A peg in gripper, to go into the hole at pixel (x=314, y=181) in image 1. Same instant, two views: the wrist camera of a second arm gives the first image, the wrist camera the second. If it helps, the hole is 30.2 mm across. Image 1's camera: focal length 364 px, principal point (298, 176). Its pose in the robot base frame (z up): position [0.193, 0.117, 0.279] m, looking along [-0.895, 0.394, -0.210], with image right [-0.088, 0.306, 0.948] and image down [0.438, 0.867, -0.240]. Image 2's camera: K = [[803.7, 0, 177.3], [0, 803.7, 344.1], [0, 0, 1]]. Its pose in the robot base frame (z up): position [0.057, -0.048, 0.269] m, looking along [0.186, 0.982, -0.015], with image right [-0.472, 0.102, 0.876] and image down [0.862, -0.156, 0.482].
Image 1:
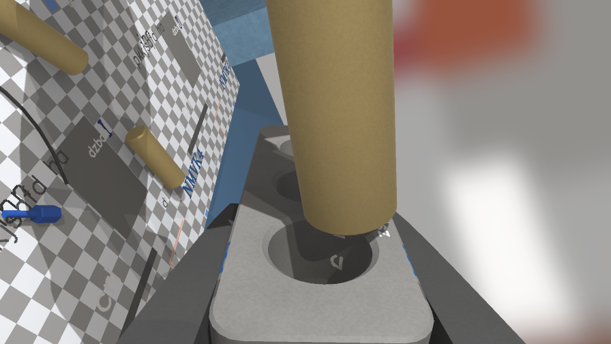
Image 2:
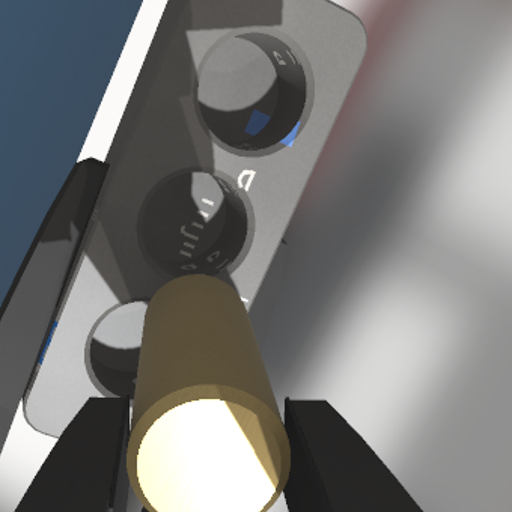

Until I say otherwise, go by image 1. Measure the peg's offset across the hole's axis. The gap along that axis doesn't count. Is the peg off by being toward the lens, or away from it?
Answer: Toward the lens, 23.3 mm.

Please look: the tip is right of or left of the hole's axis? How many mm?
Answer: 12.9 mm right

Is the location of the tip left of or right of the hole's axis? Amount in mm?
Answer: 12.9 mm right

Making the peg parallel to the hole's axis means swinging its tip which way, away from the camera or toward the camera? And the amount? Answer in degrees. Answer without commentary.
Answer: 5 deg toward

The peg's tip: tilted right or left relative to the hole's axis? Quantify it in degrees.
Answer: 10 deg right
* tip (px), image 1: (349, 210)
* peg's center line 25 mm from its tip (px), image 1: (342, 139)
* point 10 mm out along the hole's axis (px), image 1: (315, 157)
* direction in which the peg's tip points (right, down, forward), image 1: [0.15, 0.85, 0.50]
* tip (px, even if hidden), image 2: (196, 323)
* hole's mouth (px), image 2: (196, 228)
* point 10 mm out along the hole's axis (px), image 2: (204, 234)
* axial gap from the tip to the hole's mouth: 2.7 mm
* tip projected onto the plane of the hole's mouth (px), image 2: (194, 320)
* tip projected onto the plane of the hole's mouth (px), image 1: (349, 217)

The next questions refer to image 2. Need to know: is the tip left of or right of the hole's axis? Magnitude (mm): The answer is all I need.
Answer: 0.6 mm left

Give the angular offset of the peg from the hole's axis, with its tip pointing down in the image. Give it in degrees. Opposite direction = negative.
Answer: 1
